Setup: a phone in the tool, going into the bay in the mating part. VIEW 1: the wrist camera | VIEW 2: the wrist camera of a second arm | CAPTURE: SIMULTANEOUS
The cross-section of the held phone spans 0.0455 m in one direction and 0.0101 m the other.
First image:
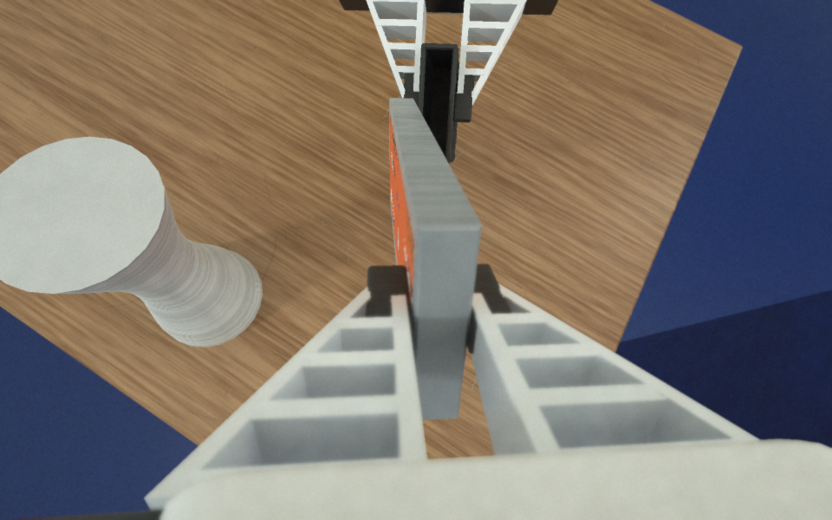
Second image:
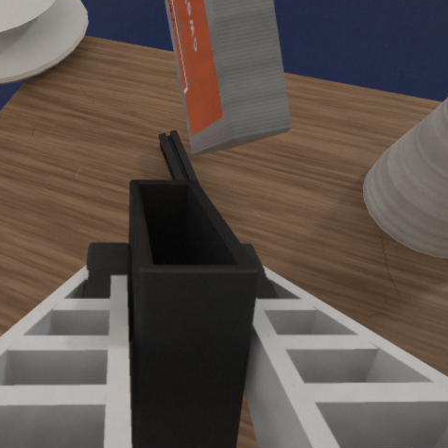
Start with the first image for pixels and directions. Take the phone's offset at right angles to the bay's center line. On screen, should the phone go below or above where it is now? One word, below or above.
above

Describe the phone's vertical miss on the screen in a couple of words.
Too far down

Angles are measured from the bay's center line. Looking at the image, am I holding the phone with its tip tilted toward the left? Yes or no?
Yes

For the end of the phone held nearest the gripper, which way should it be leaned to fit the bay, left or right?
left

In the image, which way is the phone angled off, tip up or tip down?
Tip up

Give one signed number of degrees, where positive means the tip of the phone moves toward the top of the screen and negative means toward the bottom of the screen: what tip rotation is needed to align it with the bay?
-14

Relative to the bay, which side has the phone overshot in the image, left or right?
Left
